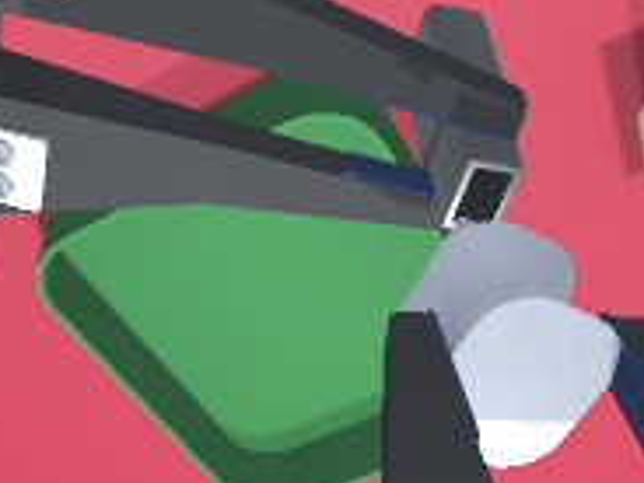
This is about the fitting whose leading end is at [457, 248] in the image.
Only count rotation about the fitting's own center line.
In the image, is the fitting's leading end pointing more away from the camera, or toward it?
away
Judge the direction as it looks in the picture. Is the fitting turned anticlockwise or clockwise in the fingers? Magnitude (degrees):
24 deg clockwise
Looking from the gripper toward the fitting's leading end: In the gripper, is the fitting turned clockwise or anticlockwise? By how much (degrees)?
24 deg clockwise
